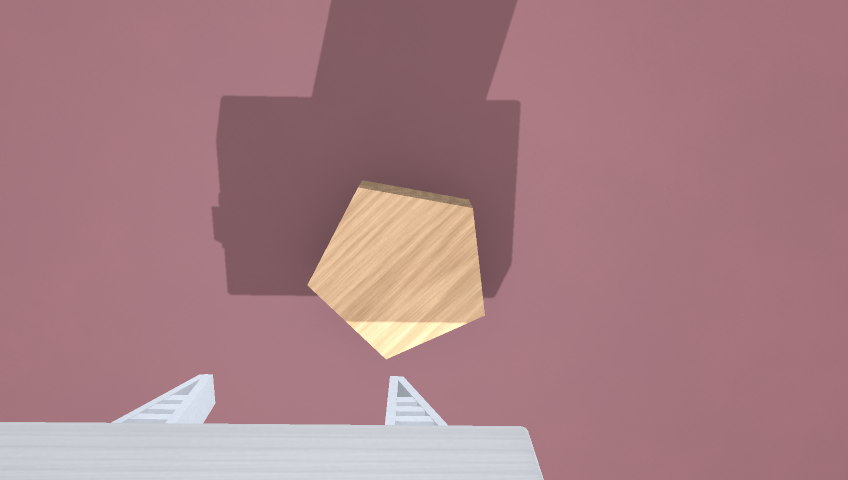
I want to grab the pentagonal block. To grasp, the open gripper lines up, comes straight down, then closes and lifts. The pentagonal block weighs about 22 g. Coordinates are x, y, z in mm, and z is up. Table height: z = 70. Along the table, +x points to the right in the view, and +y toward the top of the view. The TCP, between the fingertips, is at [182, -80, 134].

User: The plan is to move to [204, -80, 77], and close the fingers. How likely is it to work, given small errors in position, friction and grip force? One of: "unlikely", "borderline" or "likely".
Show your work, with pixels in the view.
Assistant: Open fingertips: [334, 303] and [461, 305]
Their height above the table: 7 mm
Way in: a finger hits the pentagonal block at [331, 307].
Answer: unlikely

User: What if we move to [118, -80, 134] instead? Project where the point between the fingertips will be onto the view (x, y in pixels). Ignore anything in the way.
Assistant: [51, 390]

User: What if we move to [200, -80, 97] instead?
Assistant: [384, 330]
